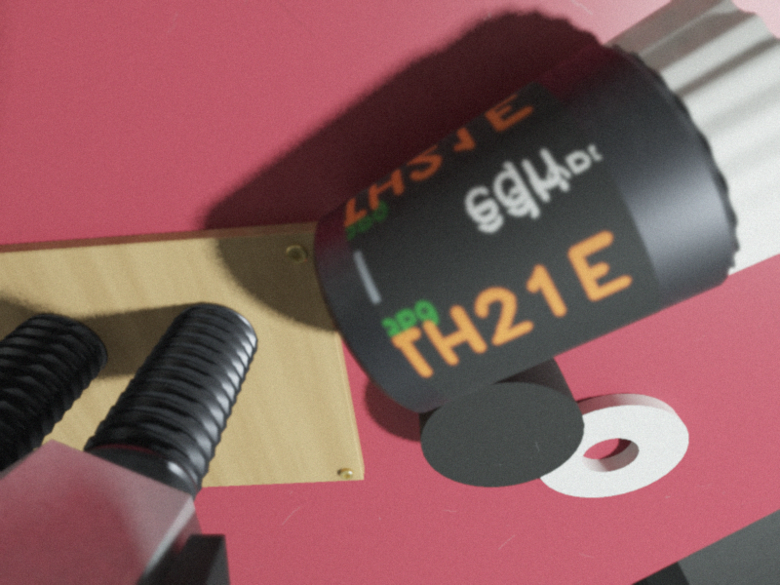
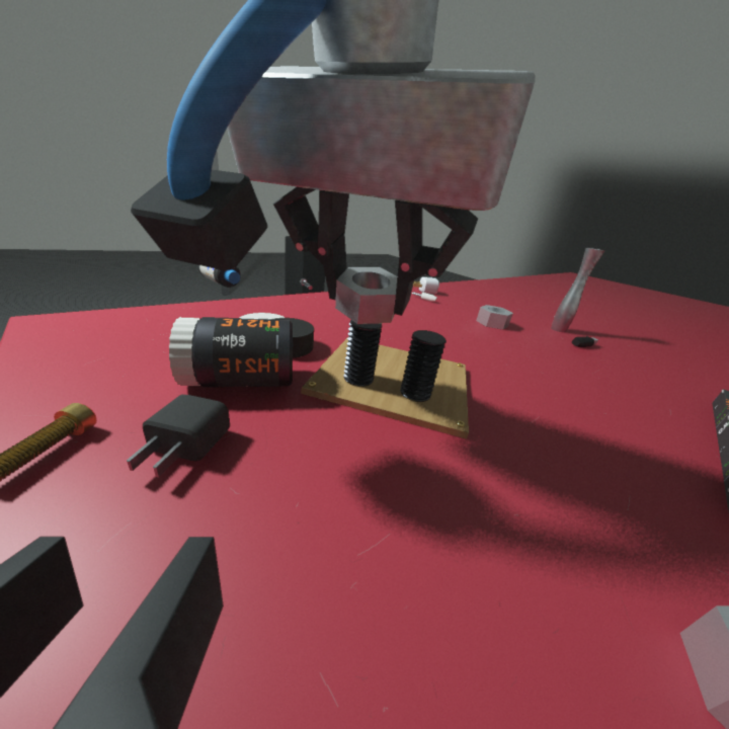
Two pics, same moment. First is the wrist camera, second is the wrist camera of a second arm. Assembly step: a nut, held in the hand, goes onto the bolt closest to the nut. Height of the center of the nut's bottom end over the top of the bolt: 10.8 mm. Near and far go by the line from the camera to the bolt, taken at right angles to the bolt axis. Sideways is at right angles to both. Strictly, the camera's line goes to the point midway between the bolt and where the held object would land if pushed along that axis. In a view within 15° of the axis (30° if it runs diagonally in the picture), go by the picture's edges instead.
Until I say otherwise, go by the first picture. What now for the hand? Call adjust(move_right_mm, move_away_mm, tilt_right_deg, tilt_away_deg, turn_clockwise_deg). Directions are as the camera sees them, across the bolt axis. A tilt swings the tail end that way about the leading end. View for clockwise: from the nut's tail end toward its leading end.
adjust(0.6, 1.1, 10, 8, 0)
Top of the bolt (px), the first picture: (133, 488)
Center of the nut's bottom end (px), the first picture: (98, 544)
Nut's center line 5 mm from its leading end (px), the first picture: (76, 573)
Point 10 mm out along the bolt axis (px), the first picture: (103, 543)
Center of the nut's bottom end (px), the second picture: (367, 307)
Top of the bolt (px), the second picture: (366, 322)
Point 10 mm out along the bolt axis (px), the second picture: (368, 308)
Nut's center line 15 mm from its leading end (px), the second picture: (370, 287)
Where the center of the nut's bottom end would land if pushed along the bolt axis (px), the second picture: (365, 322)
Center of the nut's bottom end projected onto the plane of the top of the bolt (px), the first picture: (131, 484)
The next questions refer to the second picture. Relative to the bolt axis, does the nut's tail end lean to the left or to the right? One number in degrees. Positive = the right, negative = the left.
0
